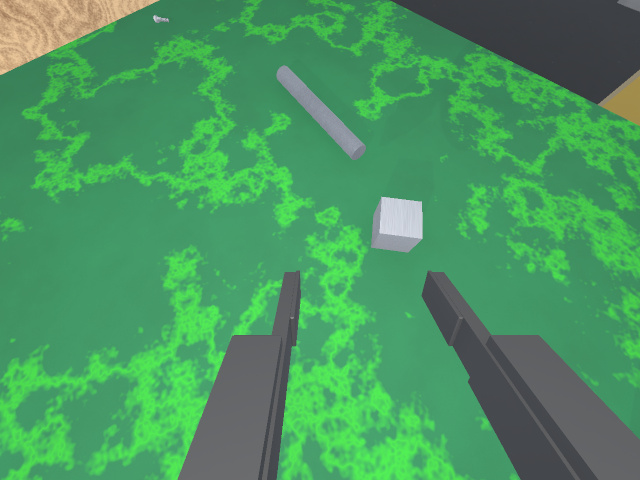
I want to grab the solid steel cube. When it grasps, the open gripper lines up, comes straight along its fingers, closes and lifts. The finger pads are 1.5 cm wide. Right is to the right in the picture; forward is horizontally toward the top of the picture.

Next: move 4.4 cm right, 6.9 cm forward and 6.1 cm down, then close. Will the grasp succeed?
Yes.

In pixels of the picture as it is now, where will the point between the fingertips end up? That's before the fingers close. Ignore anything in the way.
(399, 214)

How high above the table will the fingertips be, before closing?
2.5 cm

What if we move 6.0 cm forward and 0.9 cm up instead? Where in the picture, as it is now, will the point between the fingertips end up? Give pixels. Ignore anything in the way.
(357, 167)

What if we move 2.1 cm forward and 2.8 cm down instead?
(352, 259)

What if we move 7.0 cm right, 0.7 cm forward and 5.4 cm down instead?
(449, 288)

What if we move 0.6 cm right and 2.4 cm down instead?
(365, 291)
